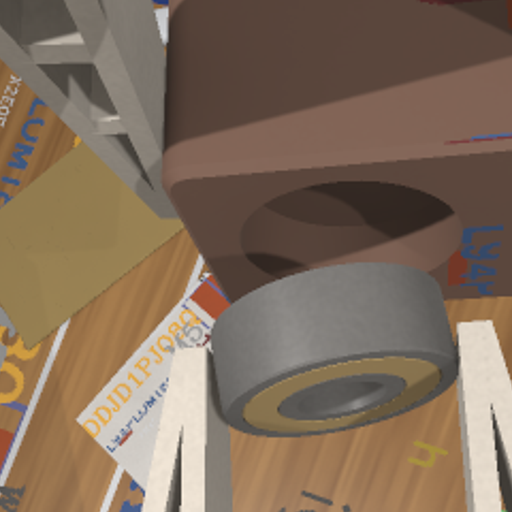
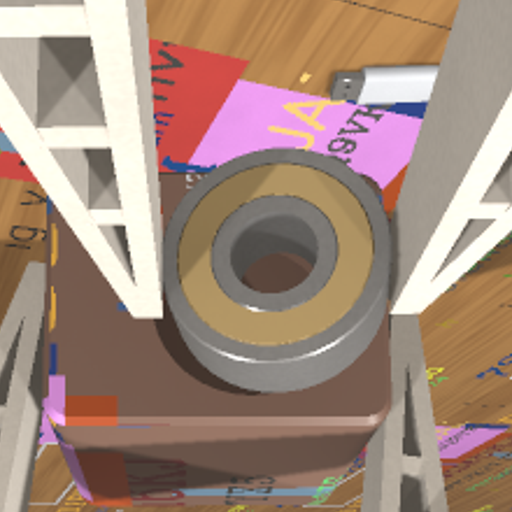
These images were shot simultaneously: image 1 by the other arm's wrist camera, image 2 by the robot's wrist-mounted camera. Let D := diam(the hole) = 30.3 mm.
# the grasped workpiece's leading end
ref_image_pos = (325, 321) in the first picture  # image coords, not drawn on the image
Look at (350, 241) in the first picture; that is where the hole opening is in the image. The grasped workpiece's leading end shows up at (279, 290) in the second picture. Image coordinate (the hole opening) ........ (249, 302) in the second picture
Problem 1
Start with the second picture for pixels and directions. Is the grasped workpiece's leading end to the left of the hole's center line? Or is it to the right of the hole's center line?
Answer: right

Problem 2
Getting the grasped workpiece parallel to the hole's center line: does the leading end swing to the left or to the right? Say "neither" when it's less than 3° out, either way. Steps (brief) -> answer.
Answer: Leading end at (279, 290)
10 mm back along its center line: (274, 254)
If it were straight, that would be at (288, 254)
The difference has a component of 13.9 px to the left
At about 7.74 px/mm, that's 13.9 / 7.74 = 1.8 mm
Its back end leans asin(1.8 / 10) = 10° that way, so its leading end points to the right
Answer: left

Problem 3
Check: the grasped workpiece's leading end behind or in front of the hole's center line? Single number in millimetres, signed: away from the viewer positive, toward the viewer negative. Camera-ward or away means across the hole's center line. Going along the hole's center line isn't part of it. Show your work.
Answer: The second picture: leading end at (279, 290), hole at (249, 302)
The first picture: leading end at (325, 321), hole at (350, 241)
Let g be the gap along the axis, d the offset away from the second picture's camera, and s the offset to the right in the second picture
s ≈ 3.9 mm
In the second picture it looks 2.3 mm out along the axis: 0.43 g + 0.9 d - 0.03 s = 2.3
In the first picture it looks 9.8 mm out along the axis: 0.88 g + 0.46 d - 0.07 s = 9.8
Solving: g = 13.4 mm, d = -3.7 mm
Answer: -3.7
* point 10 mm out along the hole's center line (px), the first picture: (351, 309)
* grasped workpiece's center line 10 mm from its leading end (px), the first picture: (341, 393)
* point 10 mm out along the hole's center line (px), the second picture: (255, 271)
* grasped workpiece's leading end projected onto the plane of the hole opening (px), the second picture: (269, 329)
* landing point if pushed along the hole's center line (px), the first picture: (324, 227)

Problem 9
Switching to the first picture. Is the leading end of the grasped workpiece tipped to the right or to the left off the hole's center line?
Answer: left

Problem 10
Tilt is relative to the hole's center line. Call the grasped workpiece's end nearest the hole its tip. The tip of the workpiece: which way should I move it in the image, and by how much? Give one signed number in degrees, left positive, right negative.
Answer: -11°
